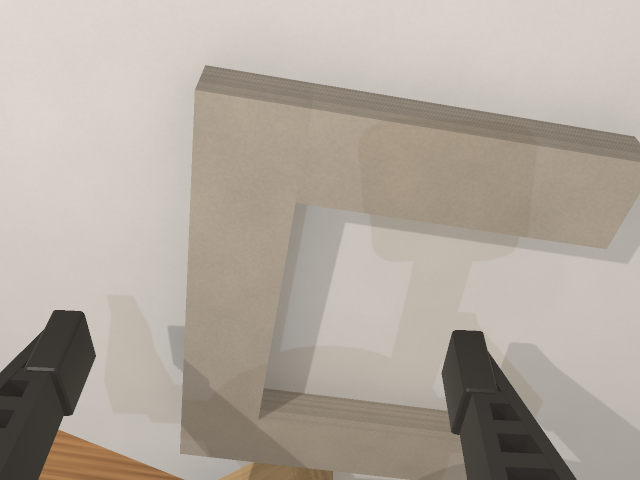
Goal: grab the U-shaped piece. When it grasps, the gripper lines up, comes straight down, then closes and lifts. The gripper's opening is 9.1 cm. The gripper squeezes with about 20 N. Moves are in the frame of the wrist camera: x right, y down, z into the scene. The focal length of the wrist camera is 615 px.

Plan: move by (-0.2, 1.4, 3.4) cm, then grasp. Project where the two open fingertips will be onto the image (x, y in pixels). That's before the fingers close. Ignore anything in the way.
(126, 361) and (418, 375)

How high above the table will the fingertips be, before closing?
0.4 cm

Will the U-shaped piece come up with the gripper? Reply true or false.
true
